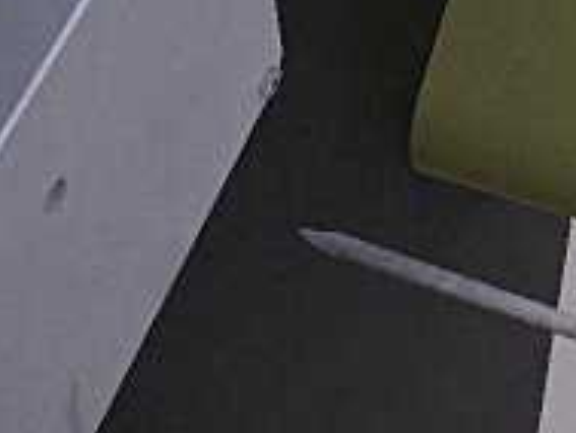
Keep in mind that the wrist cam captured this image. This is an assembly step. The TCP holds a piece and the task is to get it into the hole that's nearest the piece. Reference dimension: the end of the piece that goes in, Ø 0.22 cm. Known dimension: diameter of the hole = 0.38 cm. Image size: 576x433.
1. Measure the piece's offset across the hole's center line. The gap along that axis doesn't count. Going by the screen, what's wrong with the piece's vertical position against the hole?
It's high
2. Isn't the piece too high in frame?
Yes
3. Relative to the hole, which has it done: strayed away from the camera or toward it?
toward
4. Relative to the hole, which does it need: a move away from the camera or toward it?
away
